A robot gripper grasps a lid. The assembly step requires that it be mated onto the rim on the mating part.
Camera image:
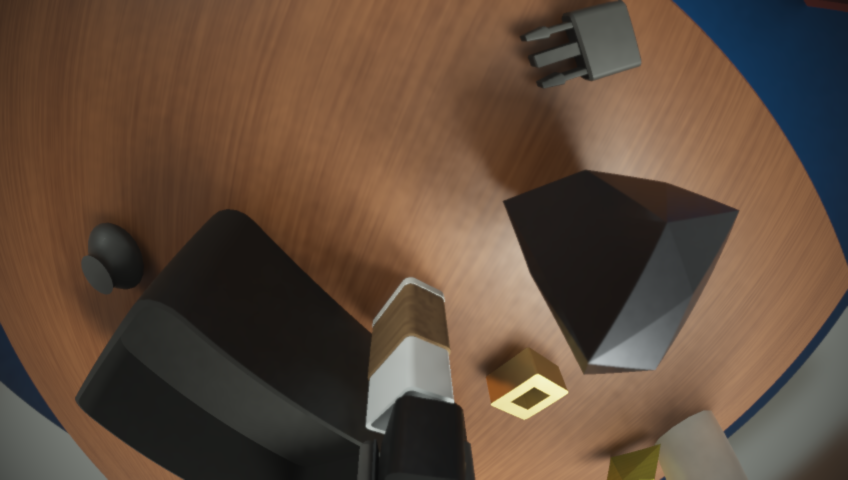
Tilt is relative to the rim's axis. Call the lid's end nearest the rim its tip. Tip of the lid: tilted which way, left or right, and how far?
4° to the right

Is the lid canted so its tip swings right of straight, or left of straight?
Right

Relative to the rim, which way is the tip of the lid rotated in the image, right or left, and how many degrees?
Right, 4 degrees

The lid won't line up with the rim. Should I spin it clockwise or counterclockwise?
Spin it 19° clockwise.

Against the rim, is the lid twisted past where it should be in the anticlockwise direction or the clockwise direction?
anticlockwise

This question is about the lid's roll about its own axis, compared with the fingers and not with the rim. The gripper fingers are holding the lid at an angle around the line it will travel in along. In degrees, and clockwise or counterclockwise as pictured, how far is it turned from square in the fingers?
13 degrees, clockwise

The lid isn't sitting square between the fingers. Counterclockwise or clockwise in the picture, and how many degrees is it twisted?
Clockwise, 13°

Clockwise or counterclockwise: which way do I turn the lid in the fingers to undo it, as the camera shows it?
counterclockwise

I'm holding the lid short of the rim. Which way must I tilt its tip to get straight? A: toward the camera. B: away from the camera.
A

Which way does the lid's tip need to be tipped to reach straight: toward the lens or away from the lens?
Toward the lens, by 5°.

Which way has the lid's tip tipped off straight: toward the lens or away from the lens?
Away from the lens, by 5°.

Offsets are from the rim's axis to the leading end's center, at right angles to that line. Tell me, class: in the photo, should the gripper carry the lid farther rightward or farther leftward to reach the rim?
It should carry it farther leftward.

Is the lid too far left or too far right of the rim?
right

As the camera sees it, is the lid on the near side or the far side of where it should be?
the far side

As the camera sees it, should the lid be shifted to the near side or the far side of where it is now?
the near side

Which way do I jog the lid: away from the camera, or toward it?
toward
